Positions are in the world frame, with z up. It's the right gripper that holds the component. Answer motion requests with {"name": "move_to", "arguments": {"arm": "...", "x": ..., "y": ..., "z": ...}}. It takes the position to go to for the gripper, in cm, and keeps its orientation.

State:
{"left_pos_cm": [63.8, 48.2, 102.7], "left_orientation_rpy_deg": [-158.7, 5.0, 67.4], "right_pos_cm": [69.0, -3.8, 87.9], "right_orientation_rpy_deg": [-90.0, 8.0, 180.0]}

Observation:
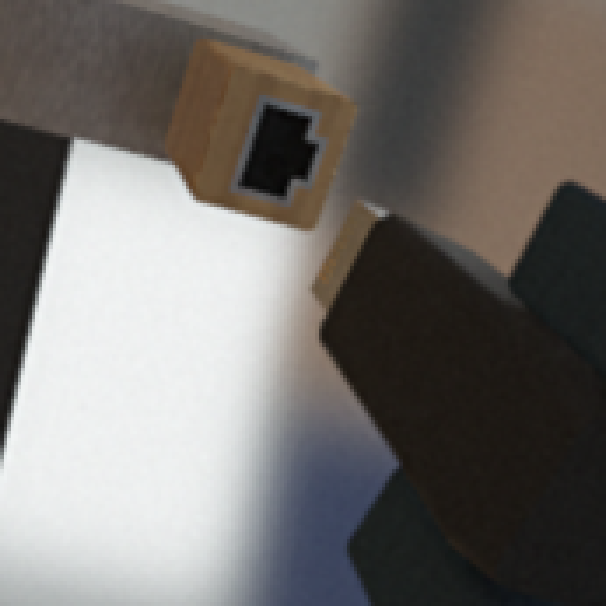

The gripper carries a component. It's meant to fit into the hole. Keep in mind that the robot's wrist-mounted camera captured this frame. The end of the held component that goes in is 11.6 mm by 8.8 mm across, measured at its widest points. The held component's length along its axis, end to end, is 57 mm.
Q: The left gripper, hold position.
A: {"name": "move_to", "arguments": {"arm": "left", "x": 63.8, "y": 48.2, "z": 102.7}}

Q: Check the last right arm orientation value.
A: [-90.0, 8.0, 180.0]
